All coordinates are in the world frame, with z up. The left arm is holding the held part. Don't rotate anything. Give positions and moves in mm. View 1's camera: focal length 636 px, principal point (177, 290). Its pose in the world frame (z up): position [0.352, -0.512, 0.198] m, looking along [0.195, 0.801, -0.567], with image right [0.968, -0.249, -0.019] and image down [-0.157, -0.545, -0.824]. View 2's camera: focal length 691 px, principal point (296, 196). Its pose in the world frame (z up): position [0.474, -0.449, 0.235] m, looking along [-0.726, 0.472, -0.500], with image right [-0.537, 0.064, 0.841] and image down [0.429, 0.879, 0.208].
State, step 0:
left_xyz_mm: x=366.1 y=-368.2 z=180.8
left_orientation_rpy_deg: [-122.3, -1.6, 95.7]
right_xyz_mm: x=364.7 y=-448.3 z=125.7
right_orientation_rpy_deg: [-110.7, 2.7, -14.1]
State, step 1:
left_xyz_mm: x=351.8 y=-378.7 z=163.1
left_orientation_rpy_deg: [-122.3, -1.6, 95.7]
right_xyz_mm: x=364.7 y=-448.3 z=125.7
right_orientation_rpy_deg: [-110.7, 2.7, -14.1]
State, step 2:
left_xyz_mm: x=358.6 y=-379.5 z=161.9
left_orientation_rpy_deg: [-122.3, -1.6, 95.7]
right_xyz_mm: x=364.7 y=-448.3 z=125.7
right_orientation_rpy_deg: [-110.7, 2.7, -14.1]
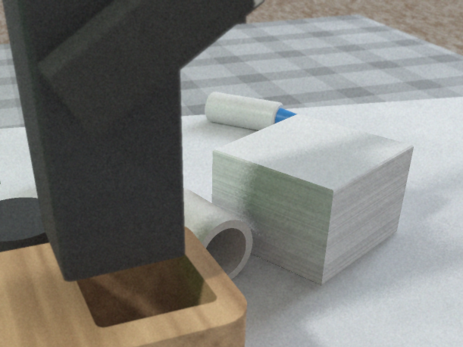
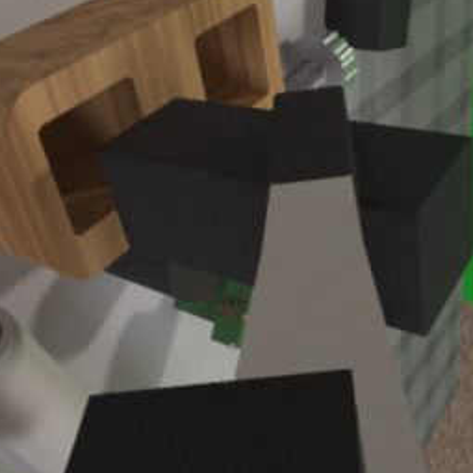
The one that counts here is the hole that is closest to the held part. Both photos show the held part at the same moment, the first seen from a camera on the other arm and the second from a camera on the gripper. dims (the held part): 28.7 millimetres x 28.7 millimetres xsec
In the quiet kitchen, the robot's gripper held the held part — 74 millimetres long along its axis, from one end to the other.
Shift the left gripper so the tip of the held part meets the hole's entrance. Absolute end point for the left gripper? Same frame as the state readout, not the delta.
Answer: x=364.3 y=-384.8 z=151.6
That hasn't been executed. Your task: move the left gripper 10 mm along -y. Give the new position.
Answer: x=358.6 y=-389.5 z=161.9
